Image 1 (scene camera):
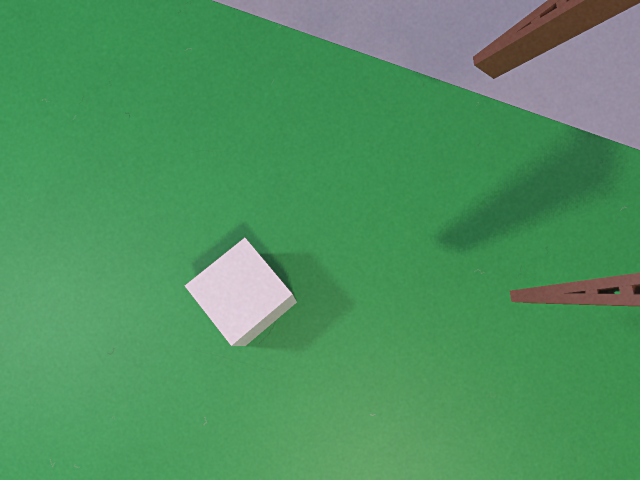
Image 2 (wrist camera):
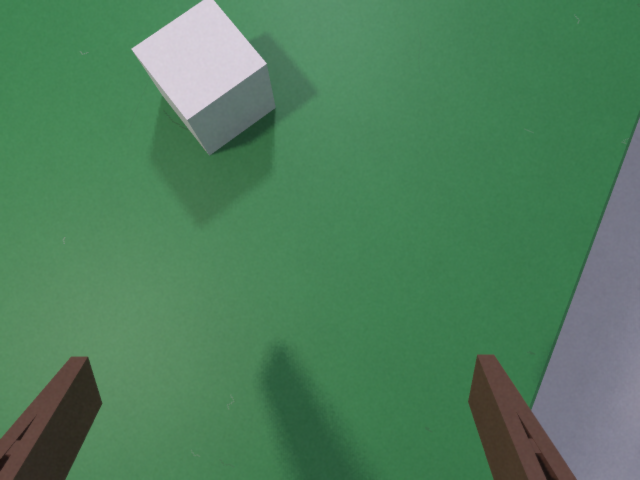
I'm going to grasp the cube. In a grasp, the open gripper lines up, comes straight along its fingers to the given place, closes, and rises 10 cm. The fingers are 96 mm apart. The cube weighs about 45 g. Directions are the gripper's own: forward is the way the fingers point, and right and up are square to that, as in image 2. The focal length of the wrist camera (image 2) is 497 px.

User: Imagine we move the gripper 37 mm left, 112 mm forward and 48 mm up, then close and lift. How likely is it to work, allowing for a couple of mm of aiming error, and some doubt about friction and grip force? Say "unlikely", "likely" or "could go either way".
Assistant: could go either way

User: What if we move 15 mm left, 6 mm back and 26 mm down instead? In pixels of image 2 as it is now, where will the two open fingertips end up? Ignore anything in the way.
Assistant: (51, 467) and (408, 466)

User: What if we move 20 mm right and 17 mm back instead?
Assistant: (152, 435) and (580, 434)

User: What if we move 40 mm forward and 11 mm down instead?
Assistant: (149, 318) and (436, 316)
